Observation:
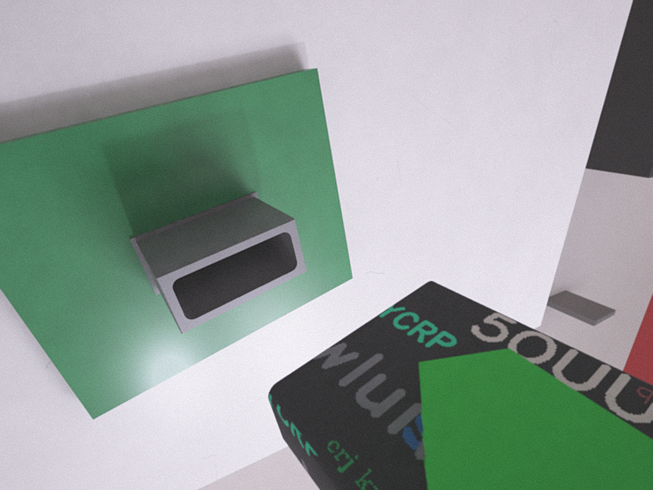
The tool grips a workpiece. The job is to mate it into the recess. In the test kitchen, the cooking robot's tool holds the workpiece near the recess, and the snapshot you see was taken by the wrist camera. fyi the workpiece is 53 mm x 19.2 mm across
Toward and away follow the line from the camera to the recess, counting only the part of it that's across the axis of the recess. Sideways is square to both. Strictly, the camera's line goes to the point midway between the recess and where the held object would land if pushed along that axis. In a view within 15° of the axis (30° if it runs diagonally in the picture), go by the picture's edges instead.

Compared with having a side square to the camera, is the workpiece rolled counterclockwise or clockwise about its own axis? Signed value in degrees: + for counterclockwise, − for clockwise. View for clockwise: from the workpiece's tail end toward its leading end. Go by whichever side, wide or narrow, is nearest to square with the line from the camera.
-29
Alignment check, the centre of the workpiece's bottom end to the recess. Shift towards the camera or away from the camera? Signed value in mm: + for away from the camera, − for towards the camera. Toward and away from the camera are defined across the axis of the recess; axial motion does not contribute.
9.6
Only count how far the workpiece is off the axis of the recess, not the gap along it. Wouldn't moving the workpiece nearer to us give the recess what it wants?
No
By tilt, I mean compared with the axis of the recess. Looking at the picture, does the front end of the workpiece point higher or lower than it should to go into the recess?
lower
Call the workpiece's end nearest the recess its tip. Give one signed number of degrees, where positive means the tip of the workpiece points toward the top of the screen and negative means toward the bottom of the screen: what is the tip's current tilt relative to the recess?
-2
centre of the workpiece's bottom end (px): (364, 353)
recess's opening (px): (240, 274)
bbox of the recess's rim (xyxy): [169, 229, 298, 322]
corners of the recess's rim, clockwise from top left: (169, 282), (289, 229), (298, 267), (187, 322)
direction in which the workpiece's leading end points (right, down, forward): [-0.58, -0.30, 0.76]
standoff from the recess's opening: 84.1 mm
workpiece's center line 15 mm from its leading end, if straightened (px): (406, 389)
